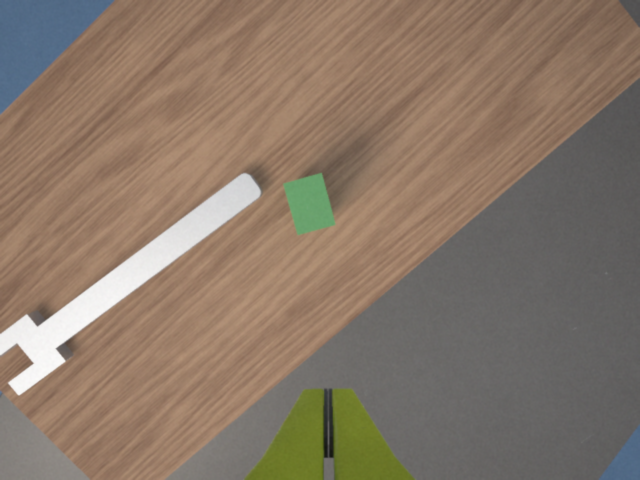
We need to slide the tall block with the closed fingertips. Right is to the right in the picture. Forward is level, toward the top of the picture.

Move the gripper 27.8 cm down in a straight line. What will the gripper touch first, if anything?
The table
